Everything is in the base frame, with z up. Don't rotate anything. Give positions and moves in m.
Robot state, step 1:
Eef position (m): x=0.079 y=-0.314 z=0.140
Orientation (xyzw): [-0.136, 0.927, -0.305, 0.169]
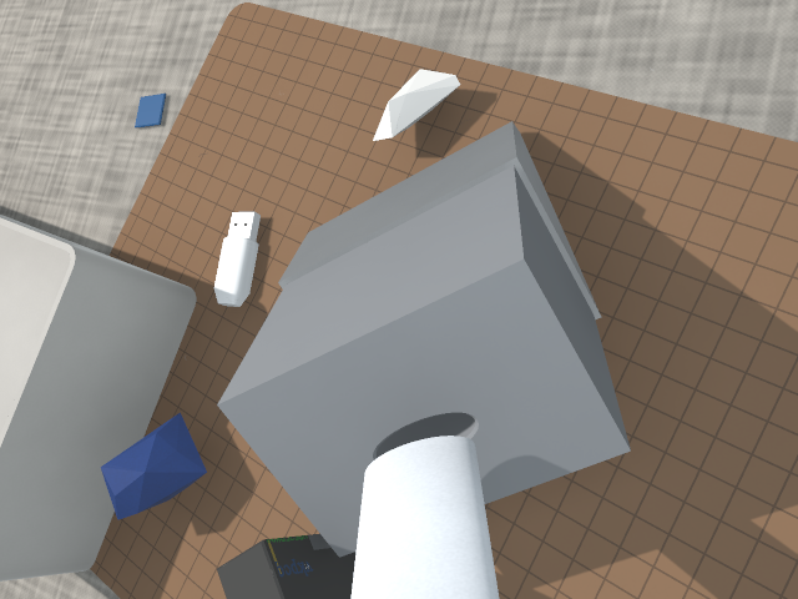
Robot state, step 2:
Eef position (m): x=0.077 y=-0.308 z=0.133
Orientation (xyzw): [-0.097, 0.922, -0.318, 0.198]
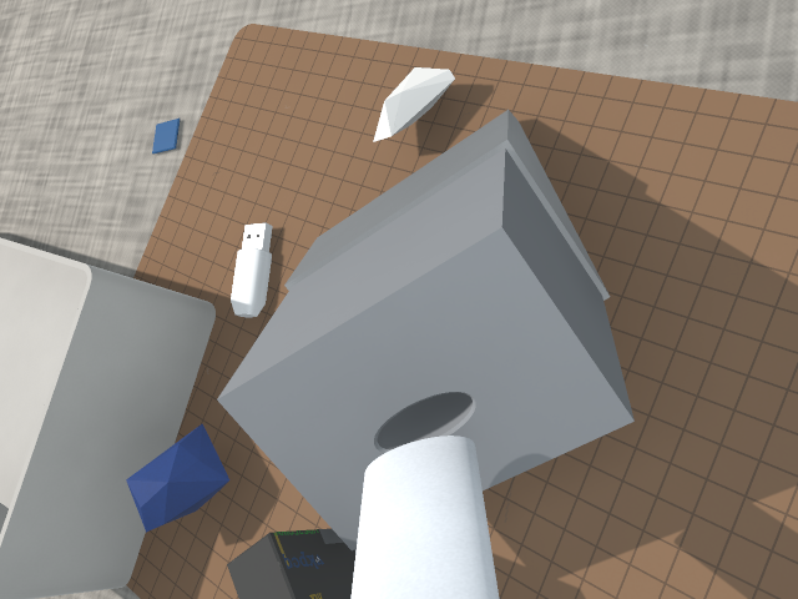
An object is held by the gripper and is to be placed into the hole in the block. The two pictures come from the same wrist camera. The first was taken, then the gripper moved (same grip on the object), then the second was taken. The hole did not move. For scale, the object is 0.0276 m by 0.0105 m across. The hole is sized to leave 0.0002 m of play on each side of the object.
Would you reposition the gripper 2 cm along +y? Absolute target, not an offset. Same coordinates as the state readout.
x=0.077 y=-0.288 z=0.133
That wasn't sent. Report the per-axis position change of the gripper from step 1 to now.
x=-0.002 y=0.006 z=-0.007
